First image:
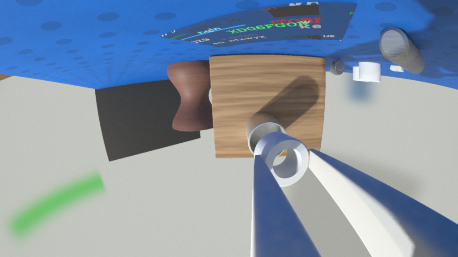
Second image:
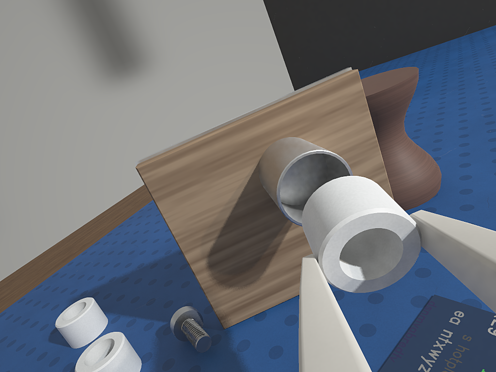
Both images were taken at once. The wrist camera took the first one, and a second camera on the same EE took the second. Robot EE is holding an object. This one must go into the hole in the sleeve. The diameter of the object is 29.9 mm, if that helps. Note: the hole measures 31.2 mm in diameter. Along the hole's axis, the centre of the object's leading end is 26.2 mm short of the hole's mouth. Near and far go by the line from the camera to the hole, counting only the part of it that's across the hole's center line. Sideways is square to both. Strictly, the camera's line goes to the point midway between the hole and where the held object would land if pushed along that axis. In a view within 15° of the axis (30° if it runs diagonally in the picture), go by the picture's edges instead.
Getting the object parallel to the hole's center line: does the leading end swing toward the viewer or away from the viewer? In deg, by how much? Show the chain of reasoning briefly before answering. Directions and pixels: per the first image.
Leading end at (275, 153)
20 mm back along its center line: (286, 162)
If it were straight, that would be at (281, 167)
The difference has a component of 1.4 px toward the viewer
At about 1.43 px/mm, that's 1.4 / 1.43 = 1.0 mm
Its back end leans asin(1.0 / 20) = 3° that way, so its leading end points away from the viewer
Answer: toward, 3 deg
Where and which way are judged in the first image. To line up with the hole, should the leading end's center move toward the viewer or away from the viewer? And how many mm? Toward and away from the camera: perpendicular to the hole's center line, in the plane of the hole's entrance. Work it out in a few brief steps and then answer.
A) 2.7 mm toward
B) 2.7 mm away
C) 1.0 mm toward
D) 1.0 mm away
The first image: leading end at (275, 153), hole at (268, 141)
The second image: leading end at (344, 215), hole at (316, 190)
Let g be the gap along the axis, d the offset away from the first image's camera, and s the offset to the right in the first image
s ≈ 0.6 mm
In the first image it looks 9.3 mm out along the axis: 0.39 g + 0.92 d = 9.3
In the second image it looks 12.9 mm out along the axis: 0.46 g - 0.89 d - 0.03 s = 12.9
Solving: g = 26.2 mm, d = -1.0 mm
Answer: D
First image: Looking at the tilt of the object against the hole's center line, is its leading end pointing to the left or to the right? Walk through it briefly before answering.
Leading end at (275, 153)
20 mm back along its center line: (286, 162)
If it were straight, that would be at (281, 167)
The difference has a component of 6.3 px to the right
At about 1.72 px/mm, that's 6.3 / 1.72 = 3.7 mm
Its back end leans asin(3.7 / 20) = 11° that way, so its leading end points to the left
Answer: left
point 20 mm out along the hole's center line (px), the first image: (273, 151)
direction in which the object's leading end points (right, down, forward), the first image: [-0.07, -0.14, 0.99]
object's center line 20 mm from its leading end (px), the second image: (369, 251)
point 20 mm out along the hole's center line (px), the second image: (336, 206)
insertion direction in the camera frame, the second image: [-0.16, -0.27, 0.95]
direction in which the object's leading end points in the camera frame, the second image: [-0.07, -0.44, 0.90]
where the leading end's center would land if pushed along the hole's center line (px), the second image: (317, 192)
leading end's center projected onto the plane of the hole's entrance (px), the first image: (268, 140)
